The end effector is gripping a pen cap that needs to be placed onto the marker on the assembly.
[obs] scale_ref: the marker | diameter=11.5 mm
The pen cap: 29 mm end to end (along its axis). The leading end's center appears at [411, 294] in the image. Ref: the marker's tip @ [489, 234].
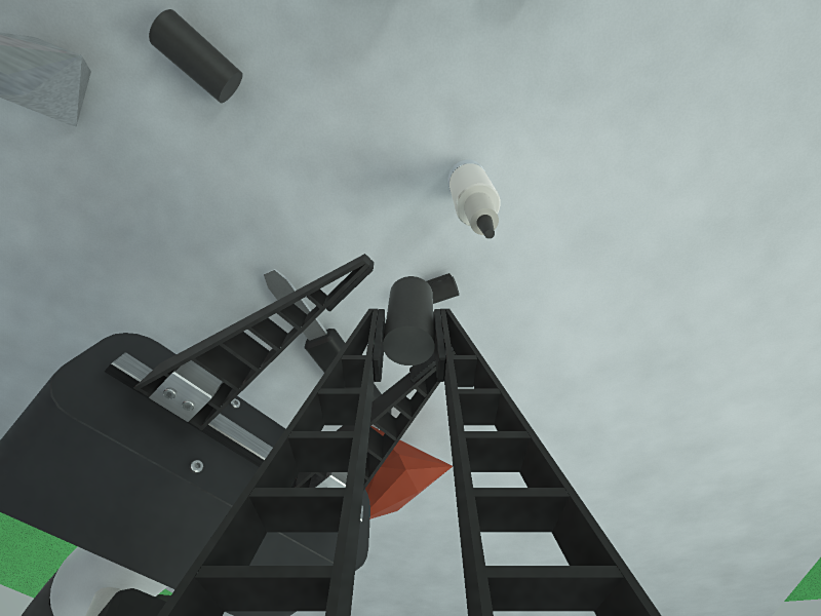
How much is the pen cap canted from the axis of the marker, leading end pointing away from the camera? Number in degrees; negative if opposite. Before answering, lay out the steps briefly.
If it were straight, the pen cap would be seen about 33° from end-on
It's seen about 33° from end-on
Its back end leans 33 - 33 = 0°
Final answer: 0
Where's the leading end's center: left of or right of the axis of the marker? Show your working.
Leading end at [411, 294], marker at [489, 234]
Gap along the axis ≈ 4.0 mm
Pushed straight on, it lands at [411, 288]
Its miss has a component of 85.7 px left
Scale that way ≈ 2.81 px/mm
Offset = 85.7 / 2.81 = 30.5 mm
Final answer: left
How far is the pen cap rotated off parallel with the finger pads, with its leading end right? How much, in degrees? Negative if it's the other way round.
+2
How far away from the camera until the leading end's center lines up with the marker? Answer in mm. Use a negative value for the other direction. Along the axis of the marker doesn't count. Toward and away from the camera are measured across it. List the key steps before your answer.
Leading end at [411, 294], marker at [489, 234]
Gap along the axis ≈ 4.0 mm
Pushed straight on, it lands at [411, 288]
Its miss has a component of 40.2 px farther from the camera
Scale that way ≈ 2.47 px/mm
Offset = 40.2 / 2.47 = 16.3 mm
Final answer: -16.3
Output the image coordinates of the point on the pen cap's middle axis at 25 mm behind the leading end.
[409, 338]
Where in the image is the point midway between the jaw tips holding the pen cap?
[409, 319]
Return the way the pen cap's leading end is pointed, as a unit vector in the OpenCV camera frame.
[0.03, -0.57, 0.82]
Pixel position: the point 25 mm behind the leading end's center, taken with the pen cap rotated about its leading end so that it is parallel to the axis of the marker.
[410, 338]
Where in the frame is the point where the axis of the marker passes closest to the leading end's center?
[491, 239]
